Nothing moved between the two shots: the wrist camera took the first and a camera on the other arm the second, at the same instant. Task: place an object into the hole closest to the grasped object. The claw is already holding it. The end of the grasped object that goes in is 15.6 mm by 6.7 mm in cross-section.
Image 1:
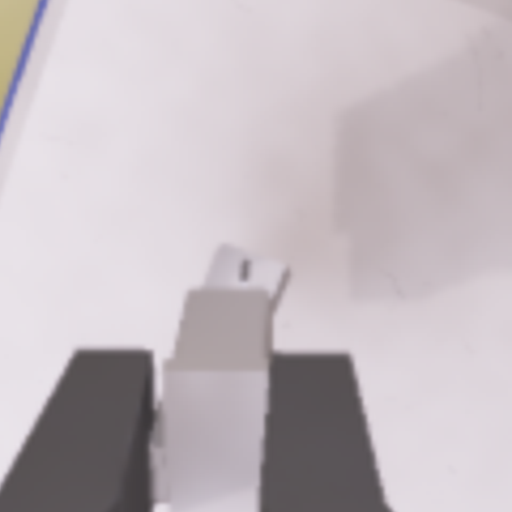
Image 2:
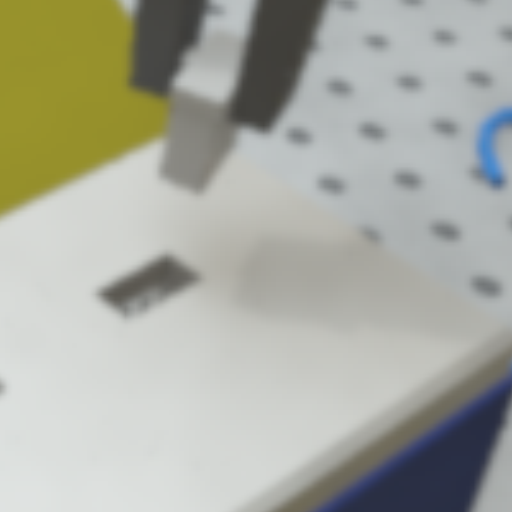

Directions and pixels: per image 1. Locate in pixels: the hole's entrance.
[226, 329]
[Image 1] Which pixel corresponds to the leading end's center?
[231, 376]
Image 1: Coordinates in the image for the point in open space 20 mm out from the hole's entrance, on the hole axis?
[211, 433]
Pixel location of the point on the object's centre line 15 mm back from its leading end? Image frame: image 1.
[218, 470]
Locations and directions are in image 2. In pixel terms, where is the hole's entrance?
[148, 285]
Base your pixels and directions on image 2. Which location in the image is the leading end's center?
[197, 160]
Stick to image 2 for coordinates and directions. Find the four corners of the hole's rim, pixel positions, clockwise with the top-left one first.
[92, 293], [167, 252], [204, 278], [129, 321]
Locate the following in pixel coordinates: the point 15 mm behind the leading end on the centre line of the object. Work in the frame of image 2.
[216, 71]
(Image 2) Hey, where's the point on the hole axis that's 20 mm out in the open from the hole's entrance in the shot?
[171, 175]
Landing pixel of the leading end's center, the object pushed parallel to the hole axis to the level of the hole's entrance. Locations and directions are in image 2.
[173, 270]
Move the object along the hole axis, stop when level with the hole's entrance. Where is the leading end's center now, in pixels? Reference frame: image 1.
[245, 276]
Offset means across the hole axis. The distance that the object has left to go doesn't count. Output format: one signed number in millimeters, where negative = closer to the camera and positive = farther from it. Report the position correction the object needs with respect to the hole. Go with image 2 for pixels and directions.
-5
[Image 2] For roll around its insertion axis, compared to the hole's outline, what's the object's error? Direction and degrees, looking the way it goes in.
Counterclockwise 21.5°
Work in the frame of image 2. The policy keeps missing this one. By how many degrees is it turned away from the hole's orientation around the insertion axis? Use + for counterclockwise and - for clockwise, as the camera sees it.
21.5°
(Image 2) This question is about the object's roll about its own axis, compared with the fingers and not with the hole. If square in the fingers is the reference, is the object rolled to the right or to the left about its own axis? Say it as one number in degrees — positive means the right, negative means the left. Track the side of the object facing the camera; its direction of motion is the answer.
0.6
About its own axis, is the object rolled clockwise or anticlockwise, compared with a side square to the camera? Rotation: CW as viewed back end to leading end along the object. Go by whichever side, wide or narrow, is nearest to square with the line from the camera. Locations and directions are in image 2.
Clockwise
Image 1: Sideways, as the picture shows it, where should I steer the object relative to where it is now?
Further left
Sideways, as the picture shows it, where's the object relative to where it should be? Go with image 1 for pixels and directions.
Too far right
